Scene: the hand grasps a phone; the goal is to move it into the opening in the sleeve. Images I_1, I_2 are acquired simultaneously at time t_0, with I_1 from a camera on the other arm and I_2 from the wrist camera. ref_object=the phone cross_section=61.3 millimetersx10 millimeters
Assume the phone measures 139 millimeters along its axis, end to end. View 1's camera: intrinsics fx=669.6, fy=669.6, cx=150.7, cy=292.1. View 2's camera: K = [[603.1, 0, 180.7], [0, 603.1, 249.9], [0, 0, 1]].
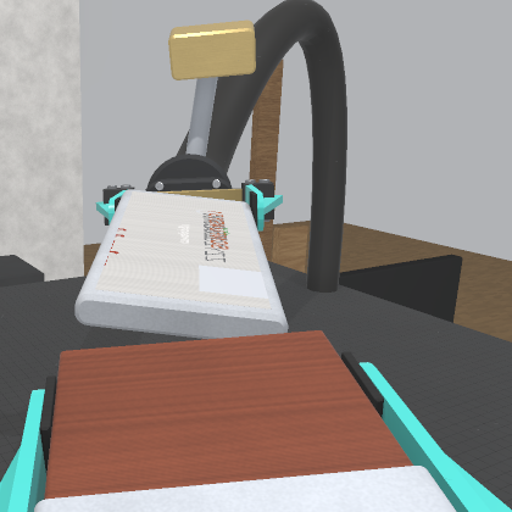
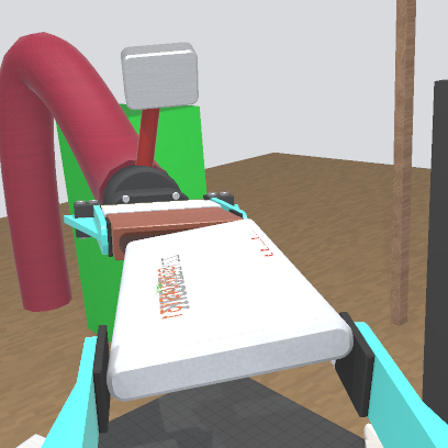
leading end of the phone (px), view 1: [180, 322]
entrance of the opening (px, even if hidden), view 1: [193, 367]
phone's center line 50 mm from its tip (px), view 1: [183, 265]
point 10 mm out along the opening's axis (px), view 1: [188, 349]
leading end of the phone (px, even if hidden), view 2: [191, 239]
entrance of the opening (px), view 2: [181, 239]
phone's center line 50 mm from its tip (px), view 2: [200, 268]
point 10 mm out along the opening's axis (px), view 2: [185, 243]
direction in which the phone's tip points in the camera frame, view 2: [-0.05, -0.23, 0.97]
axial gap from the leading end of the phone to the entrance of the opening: 20.3 mm
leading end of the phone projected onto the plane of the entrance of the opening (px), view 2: [183, 233]
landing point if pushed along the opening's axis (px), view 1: [189, 356]

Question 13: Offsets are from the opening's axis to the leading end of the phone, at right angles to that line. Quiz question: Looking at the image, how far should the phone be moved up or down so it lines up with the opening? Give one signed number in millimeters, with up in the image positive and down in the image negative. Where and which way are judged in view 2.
-3.3 mm

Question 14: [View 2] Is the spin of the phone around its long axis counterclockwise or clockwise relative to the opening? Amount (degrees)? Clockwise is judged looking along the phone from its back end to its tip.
counterclockwise, 9°

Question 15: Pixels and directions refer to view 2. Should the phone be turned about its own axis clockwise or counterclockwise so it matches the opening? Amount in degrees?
clockwise, 9°

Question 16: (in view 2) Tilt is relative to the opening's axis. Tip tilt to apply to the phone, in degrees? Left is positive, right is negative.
+7°

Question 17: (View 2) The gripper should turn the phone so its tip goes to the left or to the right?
So the tip goes to the left.

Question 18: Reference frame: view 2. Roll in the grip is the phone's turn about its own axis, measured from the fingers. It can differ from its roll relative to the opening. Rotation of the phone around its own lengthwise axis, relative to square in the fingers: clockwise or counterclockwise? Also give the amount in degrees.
counterclockwise, 9°

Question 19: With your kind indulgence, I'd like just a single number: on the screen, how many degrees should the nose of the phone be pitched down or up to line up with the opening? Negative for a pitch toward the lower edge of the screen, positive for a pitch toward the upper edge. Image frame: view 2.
-3°

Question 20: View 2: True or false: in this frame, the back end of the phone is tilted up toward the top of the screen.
False
